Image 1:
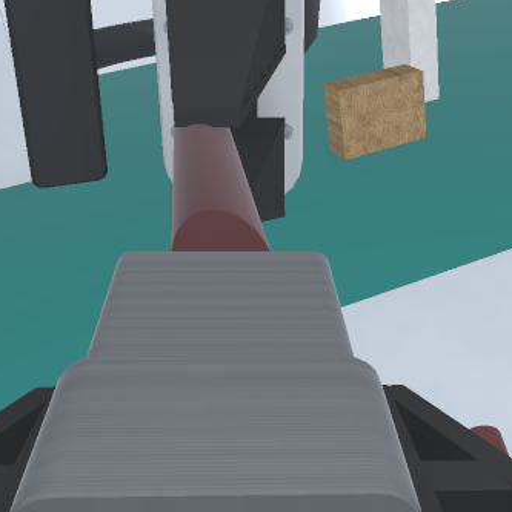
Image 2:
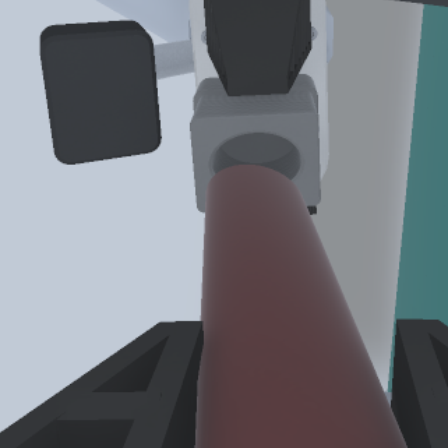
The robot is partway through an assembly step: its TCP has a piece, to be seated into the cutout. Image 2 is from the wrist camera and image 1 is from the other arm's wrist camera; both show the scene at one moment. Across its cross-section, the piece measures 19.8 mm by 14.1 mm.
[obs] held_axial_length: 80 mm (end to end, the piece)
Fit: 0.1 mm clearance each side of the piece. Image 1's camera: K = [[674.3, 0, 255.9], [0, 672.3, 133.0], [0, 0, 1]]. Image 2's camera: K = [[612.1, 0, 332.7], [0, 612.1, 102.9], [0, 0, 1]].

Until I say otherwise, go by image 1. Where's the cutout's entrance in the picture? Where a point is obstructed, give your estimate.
(223, 360)
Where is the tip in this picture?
(225, 271)
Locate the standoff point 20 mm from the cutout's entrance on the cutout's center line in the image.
(225, 271)
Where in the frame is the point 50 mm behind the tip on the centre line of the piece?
(209, 170)
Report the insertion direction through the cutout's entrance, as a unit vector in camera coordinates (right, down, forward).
[0.03, 0.32, -0.95]
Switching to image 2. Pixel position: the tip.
(256, 201)
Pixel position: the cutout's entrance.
(257, 163)
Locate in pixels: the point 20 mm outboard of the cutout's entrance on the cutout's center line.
(255, 201)
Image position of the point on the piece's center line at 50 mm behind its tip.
(284, 347)
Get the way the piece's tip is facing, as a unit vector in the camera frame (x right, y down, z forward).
[-0.19, -0.18, 0.96]
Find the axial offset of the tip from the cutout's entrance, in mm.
20.0 mm
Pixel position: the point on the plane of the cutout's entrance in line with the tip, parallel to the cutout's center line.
(257, 163)
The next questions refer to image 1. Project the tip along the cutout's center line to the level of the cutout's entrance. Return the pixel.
(223, 361)
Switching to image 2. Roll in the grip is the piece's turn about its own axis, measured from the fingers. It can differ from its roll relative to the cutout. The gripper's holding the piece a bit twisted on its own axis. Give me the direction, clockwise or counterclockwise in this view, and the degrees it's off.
Clockwise, 21.8°
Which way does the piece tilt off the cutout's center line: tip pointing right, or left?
Left
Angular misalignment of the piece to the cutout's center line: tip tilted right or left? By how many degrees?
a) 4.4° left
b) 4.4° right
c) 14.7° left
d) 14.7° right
a
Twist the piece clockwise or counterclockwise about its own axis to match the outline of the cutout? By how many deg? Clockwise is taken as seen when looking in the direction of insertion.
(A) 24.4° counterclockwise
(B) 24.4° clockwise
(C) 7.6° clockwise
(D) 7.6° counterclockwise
A
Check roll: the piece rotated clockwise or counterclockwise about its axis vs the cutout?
Clockwise
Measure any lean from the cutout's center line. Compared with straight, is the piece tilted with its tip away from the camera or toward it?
It's tilted with its tip away from the camera.
